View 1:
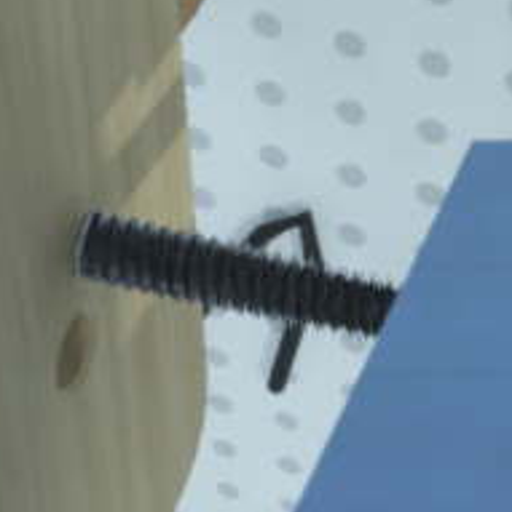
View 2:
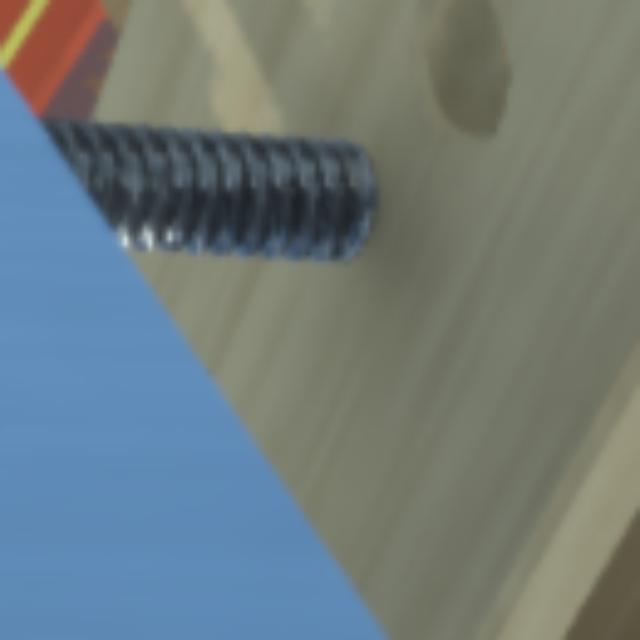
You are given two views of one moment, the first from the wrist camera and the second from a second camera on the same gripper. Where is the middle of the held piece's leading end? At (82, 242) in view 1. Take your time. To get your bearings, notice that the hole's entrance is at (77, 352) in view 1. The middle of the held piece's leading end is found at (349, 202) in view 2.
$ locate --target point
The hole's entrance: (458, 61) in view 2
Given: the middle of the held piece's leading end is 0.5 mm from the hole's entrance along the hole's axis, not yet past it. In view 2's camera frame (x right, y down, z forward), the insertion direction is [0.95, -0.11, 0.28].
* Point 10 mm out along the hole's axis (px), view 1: (250, 398)
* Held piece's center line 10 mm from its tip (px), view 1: (271, 285)
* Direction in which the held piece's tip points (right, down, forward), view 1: [-0.97, -0.22, -0.05]
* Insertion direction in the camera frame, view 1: [-0.96, -0.25, 0.13]
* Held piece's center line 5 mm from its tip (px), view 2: (202, 192)
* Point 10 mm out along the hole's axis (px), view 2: (150, 98)
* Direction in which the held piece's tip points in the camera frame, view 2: [0.96, 0.07, 0.27]
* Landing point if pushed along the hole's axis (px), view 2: (362, 200)
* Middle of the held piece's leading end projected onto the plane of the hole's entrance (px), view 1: (73, 240)
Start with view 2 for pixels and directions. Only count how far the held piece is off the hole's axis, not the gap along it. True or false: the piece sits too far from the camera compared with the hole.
True
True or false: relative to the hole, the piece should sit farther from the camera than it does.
False
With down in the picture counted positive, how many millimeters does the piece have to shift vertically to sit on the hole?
-3.8 mm
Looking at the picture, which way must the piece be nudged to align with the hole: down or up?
Up
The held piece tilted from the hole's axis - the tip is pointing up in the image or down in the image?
Down
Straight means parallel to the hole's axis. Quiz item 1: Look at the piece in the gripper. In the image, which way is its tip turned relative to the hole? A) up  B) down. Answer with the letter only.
B
